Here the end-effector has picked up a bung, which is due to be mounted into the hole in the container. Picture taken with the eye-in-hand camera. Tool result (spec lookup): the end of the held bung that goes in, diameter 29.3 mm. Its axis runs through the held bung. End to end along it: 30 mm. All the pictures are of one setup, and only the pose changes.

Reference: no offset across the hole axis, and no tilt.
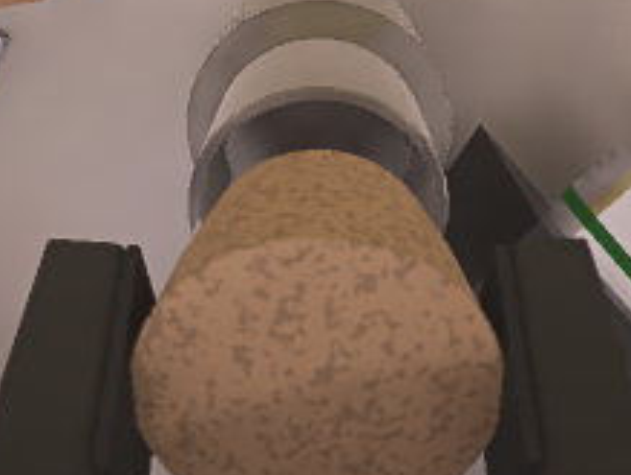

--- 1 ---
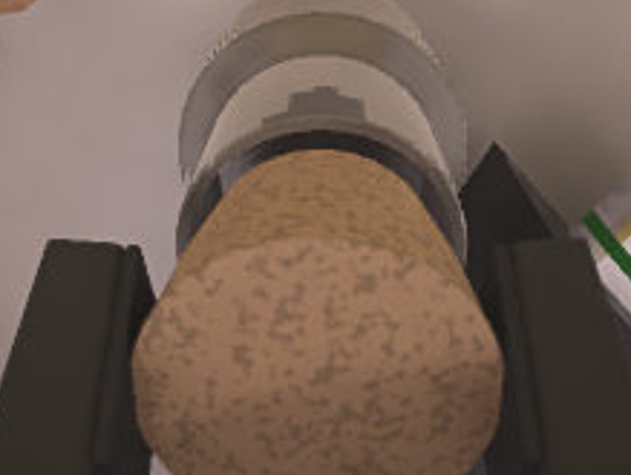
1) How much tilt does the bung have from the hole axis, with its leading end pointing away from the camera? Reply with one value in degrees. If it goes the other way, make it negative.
-0.1
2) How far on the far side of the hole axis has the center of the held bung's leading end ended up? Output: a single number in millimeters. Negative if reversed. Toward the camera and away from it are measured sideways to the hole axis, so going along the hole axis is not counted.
0
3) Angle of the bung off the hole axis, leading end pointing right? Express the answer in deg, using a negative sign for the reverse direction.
+0.4
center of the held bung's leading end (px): [320, 254]

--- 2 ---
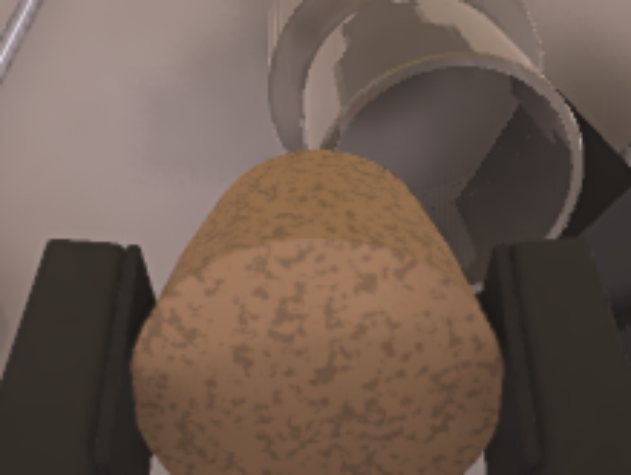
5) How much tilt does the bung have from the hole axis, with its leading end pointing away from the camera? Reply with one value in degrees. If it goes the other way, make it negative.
+5.2
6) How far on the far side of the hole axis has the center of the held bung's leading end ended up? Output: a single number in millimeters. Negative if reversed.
+1
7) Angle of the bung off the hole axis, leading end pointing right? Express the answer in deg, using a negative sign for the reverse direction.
+1.6
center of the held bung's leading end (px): [318, 254]

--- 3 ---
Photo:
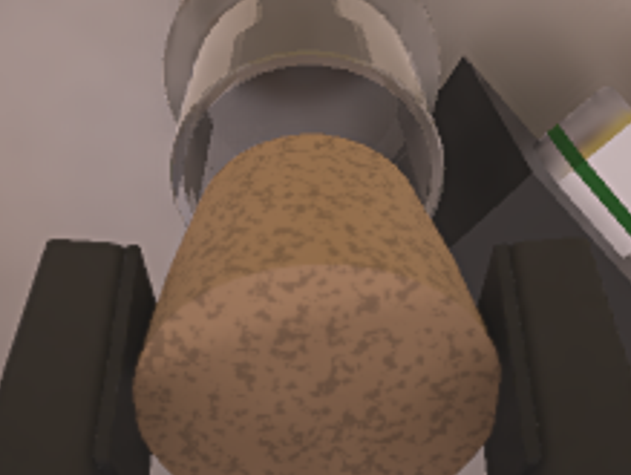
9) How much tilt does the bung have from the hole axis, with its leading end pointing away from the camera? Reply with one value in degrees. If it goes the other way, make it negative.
0.0
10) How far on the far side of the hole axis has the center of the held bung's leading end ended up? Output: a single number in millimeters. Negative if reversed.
+3
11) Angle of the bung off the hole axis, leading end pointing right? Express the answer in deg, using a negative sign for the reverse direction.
0.0
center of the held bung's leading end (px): [308, 235]
